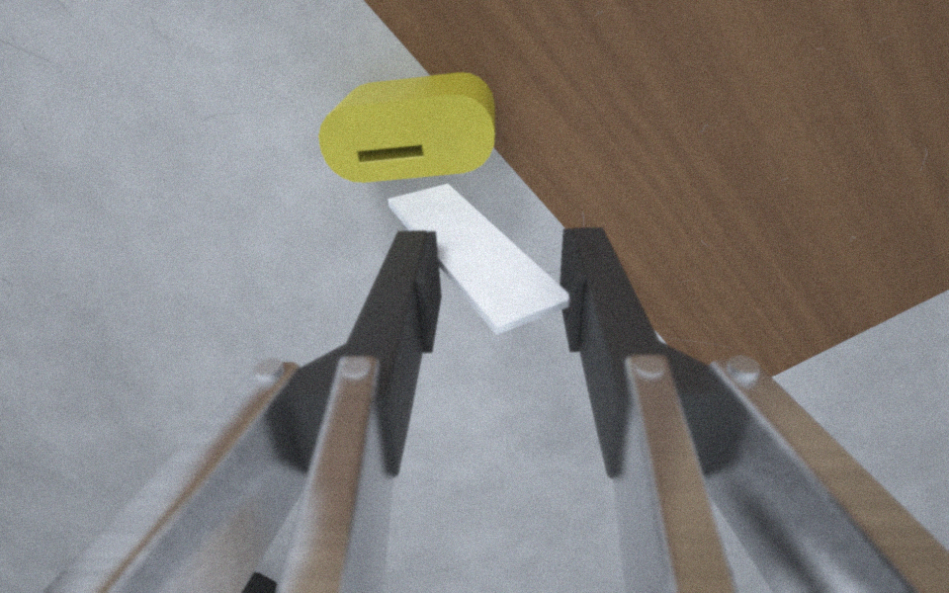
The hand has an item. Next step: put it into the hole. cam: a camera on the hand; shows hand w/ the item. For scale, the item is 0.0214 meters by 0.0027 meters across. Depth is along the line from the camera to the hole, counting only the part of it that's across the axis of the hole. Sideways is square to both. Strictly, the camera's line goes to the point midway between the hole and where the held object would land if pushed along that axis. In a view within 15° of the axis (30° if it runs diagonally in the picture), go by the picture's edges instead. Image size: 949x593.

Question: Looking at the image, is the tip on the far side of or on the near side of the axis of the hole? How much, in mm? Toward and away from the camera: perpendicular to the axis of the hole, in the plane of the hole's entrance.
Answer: far side, 3.7 mm
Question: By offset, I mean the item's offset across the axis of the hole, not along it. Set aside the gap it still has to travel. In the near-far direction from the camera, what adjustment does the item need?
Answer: Move it nearer the camera.
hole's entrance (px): (390, 154)
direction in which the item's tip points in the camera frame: [-0.47, -0.55, 0.69]
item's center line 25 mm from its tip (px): (452, 229)
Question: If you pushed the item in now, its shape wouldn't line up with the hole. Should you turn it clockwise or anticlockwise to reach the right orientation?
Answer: Turn it anticlockwise.
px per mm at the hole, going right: 3.0
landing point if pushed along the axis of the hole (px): (423, 180)
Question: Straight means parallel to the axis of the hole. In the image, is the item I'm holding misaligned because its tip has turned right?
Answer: No
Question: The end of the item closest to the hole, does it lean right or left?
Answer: It leans left.
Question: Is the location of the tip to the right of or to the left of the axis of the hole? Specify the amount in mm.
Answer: right, 13.6 mm
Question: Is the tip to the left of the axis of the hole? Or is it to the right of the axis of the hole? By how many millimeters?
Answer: right, 13.6 mm
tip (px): (418, 194)
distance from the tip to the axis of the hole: 14.1 mm
